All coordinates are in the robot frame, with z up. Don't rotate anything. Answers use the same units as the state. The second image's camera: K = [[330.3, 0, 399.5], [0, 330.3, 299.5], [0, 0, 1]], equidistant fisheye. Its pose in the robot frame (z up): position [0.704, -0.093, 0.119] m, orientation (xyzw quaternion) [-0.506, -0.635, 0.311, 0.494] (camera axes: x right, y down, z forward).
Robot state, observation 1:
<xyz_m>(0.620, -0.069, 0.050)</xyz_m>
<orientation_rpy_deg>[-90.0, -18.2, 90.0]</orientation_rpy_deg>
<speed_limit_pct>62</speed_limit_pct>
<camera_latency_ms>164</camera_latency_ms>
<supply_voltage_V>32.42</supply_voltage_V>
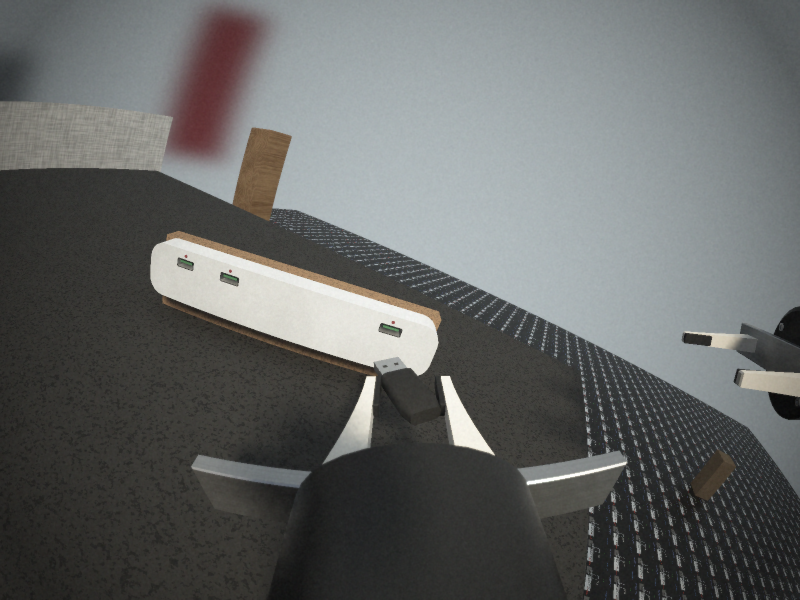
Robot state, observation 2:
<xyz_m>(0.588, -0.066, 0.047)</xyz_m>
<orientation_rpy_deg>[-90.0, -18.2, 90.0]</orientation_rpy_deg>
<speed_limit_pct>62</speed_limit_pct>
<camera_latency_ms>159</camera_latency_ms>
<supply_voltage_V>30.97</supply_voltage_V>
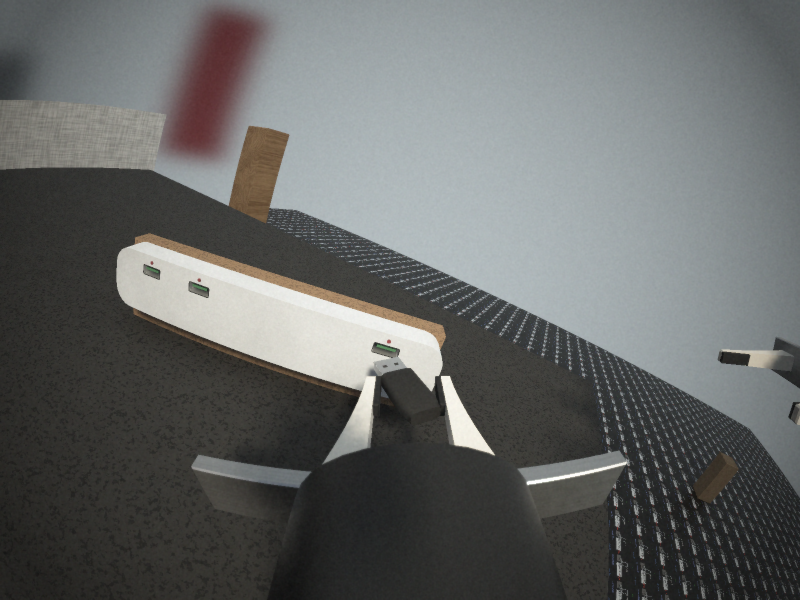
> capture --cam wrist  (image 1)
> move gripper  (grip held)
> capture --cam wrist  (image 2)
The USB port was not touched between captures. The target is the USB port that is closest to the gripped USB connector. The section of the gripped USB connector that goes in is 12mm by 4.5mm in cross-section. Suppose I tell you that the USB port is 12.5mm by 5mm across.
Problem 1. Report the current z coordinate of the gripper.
0.047
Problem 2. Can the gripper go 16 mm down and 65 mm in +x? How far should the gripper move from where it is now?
(0.065, 0.000, -0.016)
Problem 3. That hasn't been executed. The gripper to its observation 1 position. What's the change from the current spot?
(0.032, -0.003, 0.003)
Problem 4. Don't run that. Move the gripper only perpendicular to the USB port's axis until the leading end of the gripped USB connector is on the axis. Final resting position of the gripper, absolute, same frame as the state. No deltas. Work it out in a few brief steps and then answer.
Now at (0.588, -0.066, 0.047)
Move by (0.000, -0.001, 0.000)
x: 0.588 + 0.000 = 0.588
y: -0.066 - 0.001 = -0.067
z: 0.047 + 0.000 = 0.047
Final answer: (0.588, -0.067, 0.047)
